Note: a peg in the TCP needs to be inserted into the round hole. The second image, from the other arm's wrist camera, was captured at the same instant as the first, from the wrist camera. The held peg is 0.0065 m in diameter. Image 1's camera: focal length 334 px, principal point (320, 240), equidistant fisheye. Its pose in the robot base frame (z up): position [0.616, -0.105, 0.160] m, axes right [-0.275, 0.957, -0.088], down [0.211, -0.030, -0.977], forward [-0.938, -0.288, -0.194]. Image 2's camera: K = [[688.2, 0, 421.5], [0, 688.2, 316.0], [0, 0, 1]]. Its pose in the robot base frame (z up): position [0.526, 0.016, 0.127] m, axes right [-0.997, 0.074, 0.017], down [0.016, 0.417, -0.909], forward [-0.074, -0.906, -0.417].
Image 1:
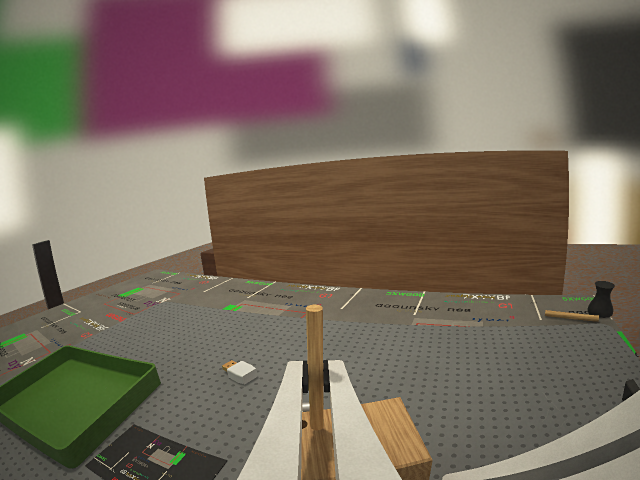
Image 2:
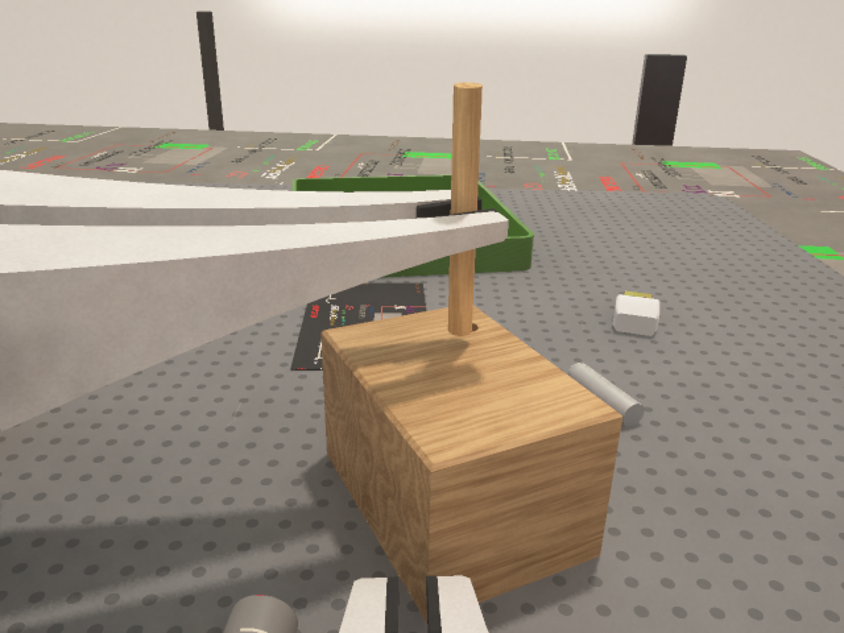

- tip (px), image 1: (316, 425)
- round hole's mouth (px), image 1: (300, 424)
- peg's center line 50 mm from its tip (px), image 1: (314, 338)
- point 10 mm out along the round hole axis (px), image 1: (298, 409)
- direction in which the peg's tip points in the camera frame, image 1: [0.01, 0.97, 0.24]
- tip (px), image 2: (459, 329)
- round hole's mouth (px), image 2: (466, 326)
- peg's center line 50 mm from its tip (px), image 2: (465, 146)
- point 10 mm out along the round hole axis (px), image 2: (467, 294)
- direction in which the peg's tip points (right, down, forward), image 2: [0.00, 0.87, 0.49]
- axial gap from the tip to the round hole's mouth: 3.8 mm
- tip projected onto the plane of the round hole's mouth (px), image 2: (459, 342)
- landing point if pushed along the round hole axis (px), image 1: (317, 431)
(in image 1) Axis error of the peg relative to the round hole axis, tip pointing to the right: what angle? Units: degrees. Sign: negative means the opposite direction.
-4.0
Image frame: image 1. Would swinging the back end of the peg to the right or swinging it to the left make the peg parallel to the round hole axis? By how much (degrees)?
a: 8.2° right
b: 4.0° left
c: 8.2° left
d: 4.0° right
b
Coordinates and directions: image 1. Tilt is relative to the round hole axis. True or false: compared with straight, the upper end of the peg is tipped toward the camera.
True
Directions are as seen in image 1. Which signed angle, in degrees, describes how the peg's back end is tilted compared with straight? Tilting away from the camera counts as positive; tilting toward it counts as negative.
-3.1°
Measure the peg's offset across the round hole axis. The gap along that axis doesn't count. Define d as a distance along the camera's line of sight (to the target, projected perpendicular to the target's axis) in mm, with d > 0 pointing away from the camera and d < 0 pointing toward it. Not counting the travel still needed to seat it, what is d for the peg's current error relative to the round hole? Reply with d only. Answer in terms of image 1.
-6.8
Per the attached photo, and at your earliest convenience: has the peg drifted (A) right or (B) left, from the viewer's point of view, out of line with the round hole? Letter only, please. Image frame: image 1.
A
